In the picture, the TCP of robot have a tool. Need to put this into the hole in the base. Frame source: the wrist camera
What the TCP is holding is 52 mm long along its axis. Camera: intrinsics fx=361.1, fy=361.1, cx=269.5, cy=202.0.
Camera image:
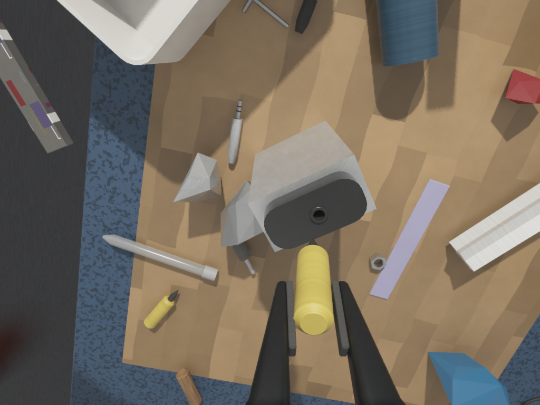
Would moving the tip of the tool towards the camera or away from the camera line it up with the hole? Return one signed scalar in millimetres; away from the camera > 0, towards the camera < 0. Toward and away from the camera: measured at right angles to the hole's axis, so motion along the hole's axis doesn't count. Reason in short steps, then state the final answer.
Tip at (312, 239), hole at (319, 215)
Gap along the axis ≈ 31.9 mm
Pushed straight in, it lands at (305, 209)
Its miss has a component of 9.0 px towards the camera
Scale that way ≈ 1.79 px/mm
Offset = 9.0 / 1.79 = 5.0 mm
Answer: 5.0

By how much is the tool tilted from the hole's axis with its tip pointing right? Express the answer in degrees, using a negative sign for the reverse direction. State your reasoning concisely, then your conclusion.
Tip at (312, 239)
50 mm back along its center line: (313, 320)
If it were straight, that would be at (331, 319)
The difference has a component of 17.3 px left
At about 3.38 px/mm, that's 17.3 / 3.38 = 5.1 mm
Its rear end leans asin(5.1 / 50) = 6° that way, so its tip points right
Answer: 6
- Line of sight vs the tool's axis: 28°
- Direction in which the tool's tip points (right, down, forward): [0.10, -0.38, 0.92]
